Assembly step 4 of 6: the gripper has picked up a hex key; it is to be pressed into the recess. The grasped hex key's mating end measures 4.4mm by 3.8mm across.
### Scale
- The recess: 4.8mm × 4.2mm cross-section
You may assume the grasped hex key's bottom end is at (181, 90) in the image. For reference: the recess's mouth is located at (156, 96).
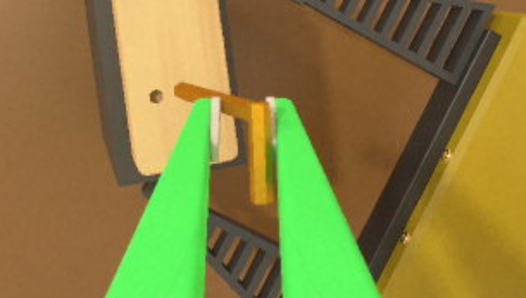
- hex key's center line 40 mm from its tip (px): (244, 109)
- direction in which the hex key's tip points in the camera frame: [-0.38, 0.02, 0.92]
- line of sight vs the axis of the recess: 9°
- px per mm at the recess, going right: 3.2
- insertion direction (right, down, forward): [-0.21, 0.03, 0.98]
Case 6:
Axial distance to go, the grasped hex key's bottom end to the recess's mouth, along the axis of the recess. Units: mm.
Unclear when looking along the axis: about 46 to 74 mm. A side view would help.
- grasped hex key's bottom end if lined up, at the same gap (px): (182, 120)
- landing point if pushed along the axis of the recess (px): (155, 73)
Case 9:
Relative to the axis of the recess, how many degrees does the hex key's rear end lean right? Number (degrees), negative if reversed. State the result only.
+10
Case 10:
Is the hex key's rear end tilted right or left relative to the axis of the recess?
right
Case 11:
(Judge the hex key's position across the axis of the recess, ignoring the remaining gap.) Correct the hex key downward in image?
Yes
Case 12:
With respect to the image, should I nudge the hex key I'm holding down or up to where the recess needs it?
down
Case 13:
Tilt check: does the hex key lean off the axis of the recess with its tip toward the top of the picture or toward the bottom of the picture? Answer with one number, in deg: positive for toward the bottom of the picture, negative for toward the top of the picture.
0
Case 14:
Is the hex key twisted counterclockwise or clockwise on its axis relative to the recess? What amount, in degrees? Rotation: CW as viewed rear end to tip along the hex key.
Can't tell exactly from this view: somewhere between 18° clockwise and 11° counterclockwise. I'd look again from closer, or from another side.
